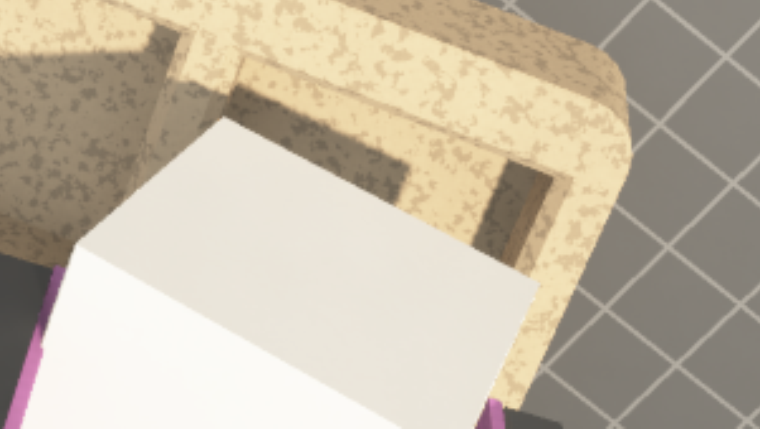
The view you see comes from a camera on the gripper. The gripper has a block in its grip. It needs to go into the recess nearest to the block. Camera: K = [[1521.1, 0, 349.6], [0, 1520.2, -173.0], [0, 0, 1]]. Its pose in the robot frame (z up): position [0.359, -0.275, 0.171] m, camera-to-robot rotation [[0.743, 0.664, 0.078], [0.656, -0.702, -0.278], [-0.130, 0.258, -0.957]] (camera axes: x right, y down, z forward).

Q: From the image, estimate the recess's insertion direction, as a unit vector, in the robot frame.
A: [0.00, 0.00, -1.00]
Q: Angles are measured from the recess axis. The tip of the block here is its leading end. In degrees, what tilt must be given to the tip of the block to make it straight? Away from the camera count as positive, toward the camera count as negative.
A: -2°
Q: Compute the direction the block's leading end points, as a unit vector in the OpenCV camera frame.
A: [0.33, -0.17, 0.93]
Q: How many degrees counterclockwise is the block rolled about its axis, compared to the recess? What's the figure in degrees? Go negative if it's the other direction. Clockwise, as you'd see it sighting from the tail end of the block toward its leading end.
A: 0
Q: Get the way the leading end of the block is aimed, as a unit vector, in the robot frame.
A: [0.20, 0.08, -0.98]
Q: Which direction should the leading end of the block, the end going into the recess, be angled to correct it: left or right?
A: left
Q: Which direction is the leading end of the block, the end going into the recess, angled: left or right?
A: right
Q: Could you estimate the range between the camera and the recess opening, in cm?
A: 18.2 cm
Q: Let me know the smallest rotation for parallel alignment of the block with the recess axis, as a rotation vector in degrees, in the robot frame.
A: [-5, 12, 0]
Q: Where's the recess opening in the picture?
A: [340, 260]
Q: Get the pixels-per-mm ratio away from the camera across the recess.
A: 7.6
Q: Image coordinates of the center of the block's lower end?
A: [319, 339]
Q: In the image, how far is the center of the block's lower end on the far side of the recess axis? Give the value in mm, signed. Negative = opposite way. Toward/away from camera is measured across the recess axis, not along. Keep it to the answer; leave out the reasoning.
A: +0.1
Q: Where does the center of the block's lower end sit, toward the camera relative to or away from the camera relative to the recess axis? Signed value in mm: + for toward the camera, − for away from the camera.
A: -0.1
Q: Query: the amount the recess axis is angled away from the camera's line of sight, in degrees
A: 32°
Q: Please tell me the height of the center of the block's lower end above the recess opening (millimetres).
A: 15.5 mm
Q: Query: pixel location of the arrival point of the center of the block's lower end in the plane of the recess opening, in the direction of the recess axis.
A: [339, 260]
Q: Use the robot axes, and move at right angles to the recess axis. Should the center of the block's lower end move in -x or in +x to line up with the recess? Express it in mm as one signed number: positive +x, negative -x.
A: +0.1
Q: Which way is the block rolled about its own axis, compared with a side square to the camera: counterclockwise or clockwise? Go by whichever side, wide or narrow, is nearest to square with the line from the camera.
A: Counterclockwise
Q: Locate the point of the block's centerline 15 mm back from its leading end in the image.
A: [264, 414]
